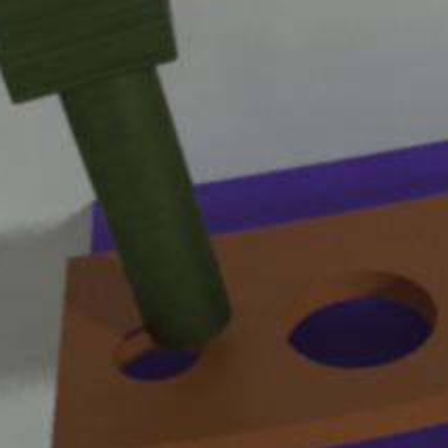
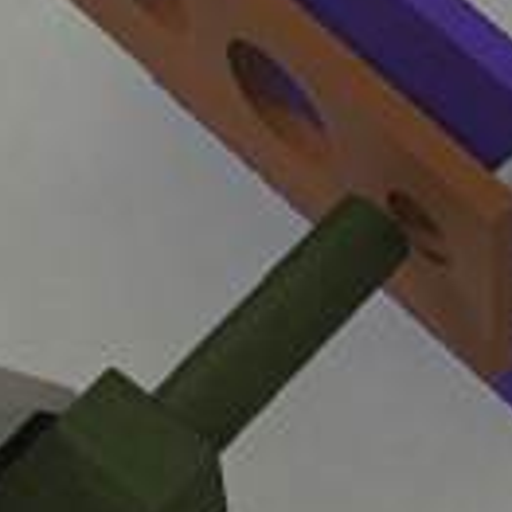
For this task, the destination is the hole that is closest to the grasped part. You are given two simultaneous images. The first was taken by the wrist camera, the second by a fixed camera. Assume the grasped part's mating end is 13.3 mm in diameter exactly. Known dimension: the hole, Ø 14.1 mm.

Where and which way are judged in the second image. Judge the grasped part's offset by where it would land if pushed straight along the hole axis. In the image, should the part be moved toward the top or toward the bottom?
Bottom
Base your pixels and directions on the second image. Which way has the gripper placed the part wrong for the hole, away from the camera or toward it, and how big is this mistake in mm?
Away from the camera, 4 mm.
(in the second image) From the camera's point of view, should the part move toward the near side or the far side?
Toward the near side.
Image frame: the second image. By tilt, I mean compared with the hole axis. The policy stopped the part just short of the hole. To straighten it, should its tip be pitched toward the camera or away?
Its tip should be pitched toward the camera.
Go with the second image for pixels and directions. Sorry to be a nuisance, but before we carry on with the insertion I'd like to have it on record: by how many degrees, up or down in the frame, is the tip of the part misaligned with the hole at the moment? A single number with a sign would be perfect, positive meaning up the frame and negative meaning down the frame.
+6°
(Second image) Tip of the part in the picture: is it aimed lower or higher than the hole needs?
higher
